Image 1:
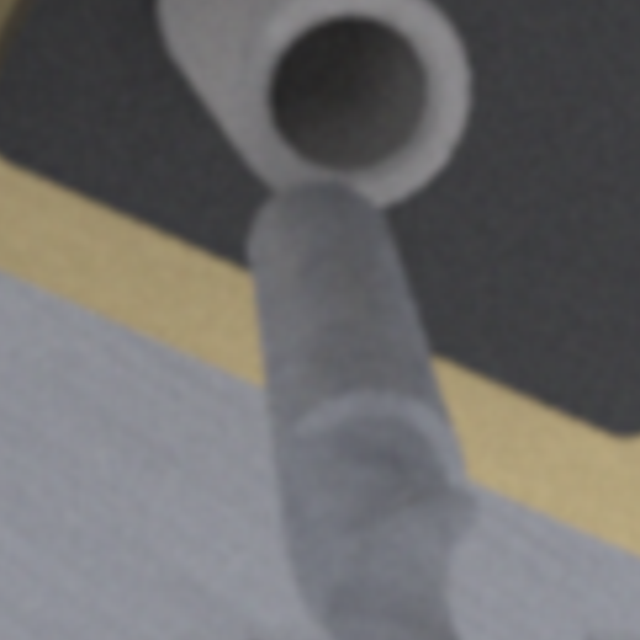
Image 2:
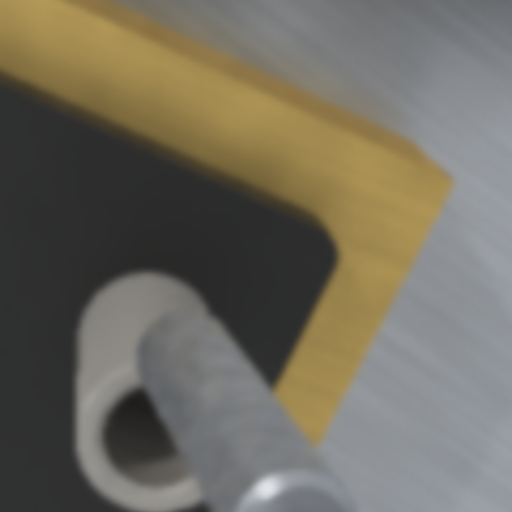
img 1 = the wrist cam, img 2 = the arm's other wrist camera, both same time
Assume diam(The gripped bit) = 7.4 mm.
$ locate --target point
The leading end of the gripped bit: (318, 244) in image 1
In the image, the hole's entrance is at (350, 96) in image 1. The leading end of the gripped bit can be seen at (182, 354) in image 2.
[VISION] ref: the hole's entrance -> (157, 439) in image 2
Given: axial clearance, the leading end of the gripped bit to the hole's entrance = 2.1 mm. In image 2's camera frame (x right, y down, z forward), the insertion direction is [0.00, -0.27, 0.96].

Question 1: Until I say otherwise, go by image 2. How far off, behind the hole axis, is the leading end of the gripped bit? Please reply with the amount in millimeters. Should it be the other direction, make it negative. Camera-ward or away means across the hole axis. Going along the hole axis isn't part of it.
-7
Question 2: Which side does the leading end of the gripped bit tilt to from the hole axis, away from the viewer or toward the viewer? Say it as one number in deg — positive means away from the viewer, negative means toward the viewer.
-1
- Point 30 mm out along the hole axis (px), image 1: (496, 245)
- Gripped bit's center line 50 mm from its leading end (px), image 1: (403, 623)
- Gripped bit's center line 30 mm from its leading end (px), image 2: (271, 493)
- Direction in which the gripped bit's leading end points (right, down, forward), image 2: [-0.13, -0.27, 0.95]
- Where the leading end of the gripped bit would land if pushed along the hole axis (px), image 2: (181, 346)
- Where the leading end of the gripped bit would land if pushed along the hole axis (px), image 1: (311, 234)
